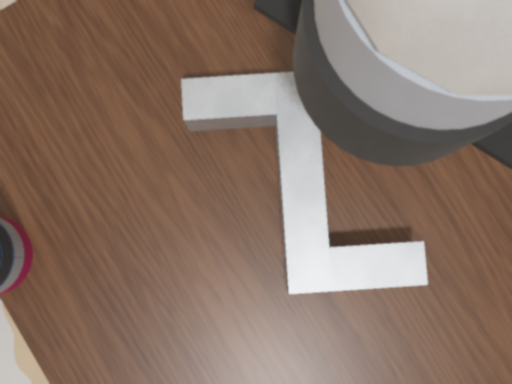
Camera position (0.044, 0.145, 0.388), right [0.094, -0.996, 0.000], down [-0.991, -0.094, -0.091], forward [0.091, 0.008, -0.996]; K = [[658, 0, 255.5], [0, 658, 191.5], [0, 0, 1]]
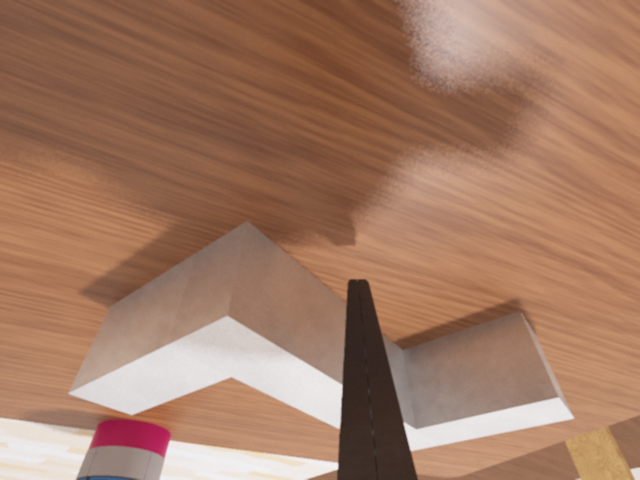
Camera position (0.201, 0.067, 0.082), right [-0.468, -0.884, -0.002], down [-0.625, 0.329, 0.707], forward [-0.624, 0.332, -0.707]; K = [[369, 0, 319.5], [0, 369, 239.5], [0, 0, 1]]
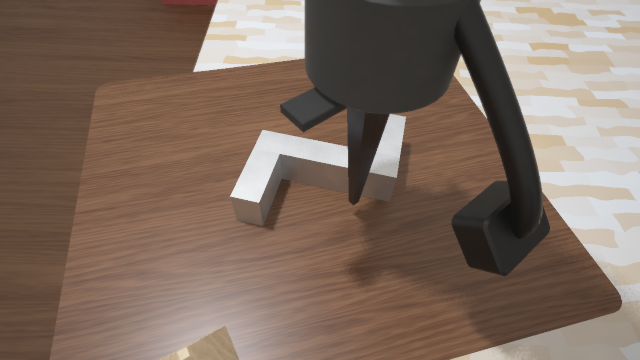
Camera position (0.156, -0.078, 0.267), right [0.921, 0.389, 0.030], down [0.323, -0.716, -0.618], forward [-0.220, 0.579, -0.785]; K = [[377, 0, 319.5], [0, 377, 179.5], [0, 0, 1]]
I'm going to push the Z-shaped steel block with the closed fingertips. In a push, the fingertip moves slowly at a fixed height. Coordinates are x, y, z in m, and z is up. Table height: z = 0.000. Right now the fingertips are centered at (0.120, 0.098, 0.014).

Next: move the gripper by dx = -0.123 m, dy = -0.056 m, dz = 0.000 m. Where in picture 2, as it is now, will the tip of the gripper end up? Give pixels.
(580, 396)

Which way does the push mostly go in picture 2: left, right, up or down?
right

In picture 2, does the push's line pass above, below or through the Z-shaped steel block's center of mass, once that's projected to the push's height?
Above it

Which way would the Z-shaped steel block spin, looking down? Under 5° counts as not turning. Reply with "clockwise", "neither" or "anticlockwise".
clockwise

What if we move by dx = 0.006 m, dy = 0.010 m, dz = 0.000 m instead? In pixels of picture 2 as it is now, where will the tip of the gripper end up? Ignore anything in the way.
(317, 282)

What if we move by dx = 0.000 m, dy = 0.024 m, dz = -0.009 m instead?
(290, 282)
